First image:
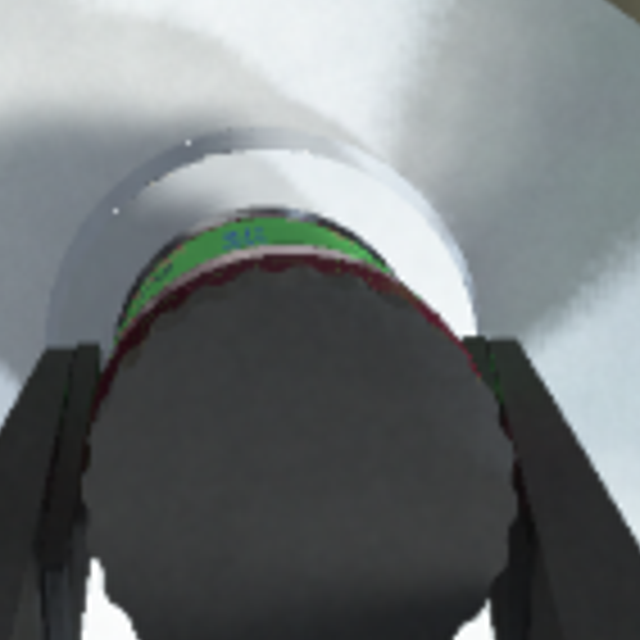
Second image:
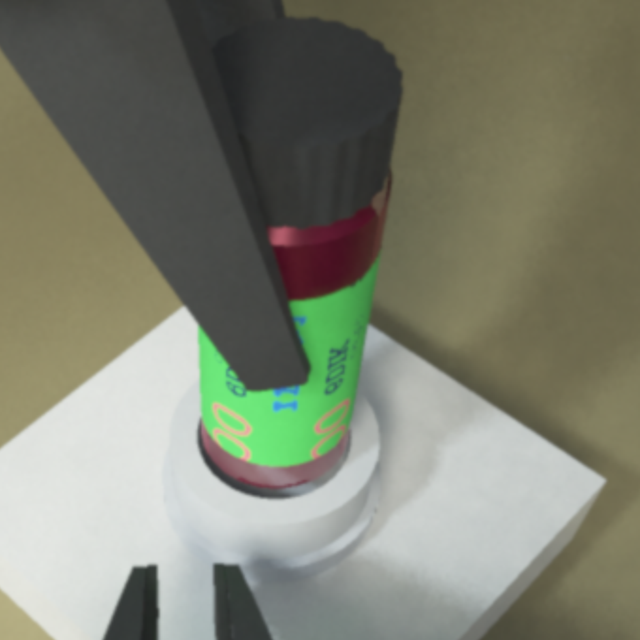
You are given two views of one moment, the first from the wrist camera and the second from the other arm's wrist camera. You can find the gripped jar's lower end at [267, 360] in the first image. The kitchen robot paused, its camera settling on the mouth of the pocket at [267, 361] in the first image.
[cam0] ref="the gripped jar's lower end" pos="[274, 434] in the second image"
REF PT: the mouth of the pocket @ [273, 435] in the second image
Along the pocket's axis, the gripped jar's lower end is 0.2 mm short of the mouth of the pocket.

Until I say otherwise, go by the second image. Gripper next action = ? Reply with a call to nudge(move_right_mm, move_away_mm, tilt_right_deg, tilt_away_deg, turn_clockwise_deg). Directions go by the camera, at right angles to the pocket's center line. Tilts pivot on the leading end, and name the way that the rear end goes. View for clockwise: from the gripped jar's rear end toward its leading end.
nudge(-0.1, 0.0, 0, 0, 0)
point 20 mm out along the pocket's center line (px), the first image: [275, 388]
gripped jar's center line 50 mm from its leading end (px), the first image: [287, 442]
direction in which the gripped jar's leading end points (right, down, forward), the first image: [-0.04, -0.11, 0.99]
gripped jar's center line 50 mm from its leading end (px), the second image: [288, 218]
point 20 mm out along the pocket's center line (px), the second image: [278, 362]
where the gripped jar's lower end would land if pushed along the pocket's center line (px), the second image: [274, 434]
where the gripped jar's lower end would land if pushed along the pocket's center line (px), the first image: [267, 360]
